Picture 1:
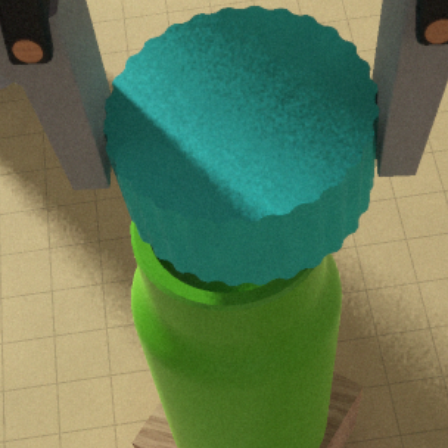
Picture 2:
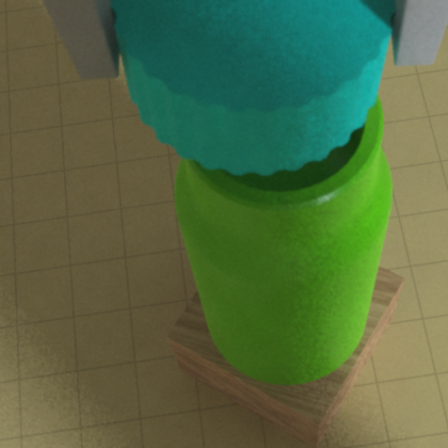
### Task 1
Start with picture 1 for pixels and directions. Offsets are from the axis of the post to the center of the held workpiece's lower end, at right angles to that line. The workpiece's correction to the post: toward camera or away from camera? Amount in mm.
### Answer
Away from camera, 1.8 mm.

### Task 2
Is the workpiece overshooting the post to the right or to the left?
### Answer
right

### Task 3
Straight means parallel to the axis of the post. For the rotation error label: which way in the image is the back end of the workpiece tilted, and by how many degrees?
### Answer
Left, 3°

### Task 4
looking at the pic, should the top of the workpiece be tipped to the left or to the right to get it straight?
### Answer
right
